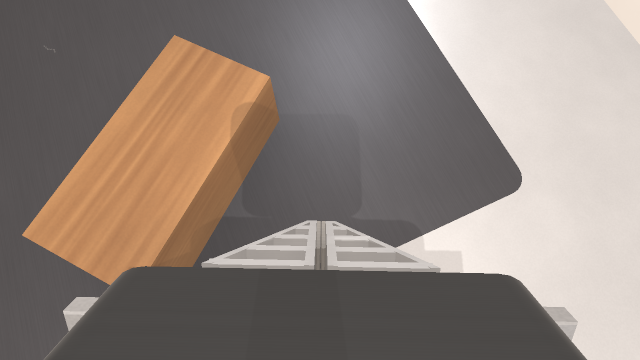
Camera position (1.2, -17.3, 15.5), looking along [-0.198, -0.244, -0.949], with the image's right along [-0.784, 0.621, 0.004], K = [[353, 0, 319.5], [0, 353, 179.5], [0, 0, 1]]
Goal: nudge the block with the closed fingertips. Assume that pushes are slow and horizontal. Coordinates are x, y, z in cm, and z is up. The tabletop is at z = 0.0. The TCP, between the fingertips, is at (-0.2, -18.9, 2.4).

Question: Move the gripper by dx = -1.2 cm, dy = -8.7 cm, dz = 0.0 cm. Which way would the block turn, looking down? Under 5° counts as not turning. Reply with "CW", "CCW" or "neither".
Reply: CCW

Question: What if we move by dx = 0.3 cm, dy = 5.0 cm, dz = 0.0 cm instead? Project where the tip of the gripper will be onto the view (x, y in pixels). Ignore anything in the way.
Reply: (405, 359)

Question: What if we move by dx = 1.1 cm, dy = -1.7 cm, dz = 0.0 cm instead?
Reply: (269, 218)

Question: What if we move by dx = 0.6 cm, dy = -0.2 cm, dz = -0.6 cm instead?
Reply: (305, 246)
